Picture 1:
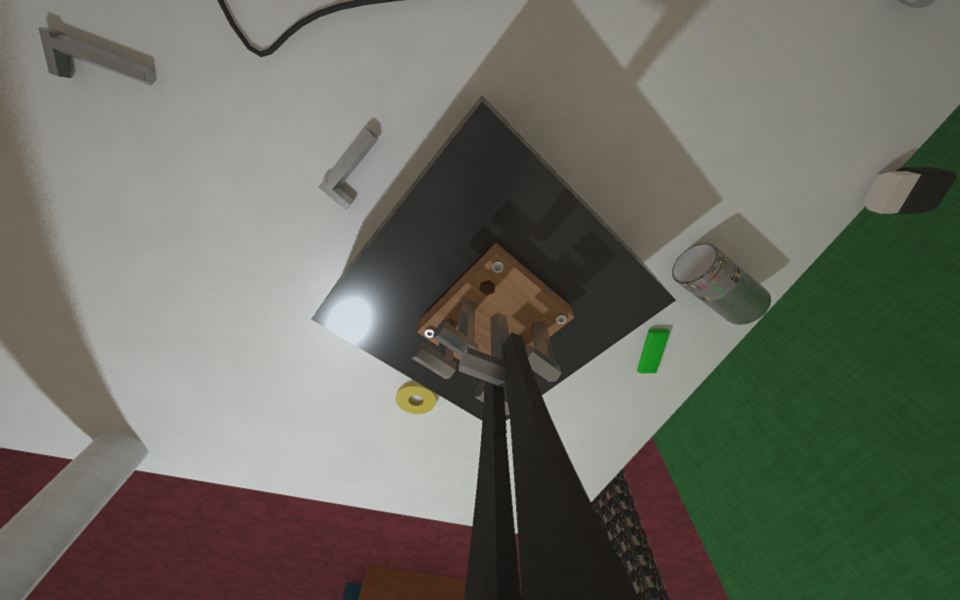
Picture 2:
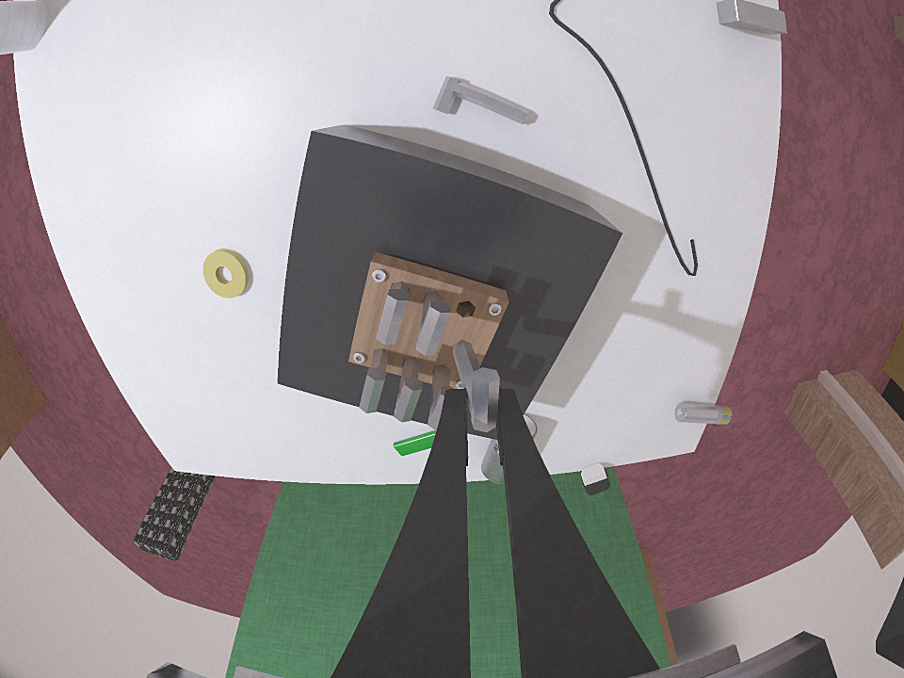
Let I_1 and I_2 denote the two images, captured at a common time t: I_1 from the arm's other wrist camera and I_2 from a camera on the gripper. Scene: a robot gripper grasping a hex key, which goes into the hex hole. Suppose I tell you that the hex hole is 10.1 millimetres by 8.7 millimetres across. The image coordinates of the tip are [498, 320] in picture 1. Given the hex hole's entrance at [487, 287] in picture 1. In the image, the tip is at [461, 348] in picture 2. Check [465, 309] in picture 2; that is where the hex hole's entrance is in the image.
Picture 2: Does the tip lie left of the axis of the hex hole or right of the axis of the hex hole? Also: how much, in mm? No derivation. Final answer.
left, 2.5 mm
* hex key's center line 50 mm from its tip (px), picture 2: [486, 420]
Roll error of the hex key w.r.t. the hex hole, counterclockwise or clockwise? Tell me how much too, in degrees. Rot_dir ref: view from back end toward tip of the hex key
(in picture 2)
counterclockwise, 18 degrees
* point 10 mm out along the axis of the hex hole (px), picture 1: [487, 297]
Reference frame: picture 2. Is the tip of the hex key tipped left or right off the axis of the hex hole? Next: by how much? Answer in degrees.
left, 9 degrees
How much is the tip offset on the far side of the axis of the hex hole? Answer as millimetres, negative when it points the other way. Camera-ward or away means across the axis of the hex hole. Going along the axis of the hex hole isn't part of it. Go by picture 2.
+6.5
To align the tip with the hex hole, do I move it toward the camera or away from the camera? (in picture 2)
toward
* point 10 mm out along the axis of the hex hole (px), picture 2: [466, 319]
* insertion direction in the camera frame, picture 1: [0.00, -0.54, 0.84]
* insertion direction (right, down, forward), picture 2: [0.00, -0.54, 0.84]
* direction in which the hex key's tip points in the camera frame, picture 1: [0.01, -0.38, 0.92]
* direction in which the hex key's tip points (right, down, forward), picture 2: [-0.15, -0.46, 0.87]
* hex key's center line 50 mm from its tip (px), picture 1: [503, 379]
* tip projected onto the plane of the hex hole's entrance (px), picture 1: [496, 295]
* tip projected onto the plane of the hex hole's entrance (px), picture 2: [461, 321]
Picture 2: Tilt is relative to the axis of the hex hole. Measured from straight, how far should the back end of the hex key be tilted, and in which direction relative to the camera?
4°, away from the camera
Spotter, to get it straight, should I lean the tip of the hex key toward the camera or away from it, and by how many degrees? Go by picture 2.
Toward the camera, 4°
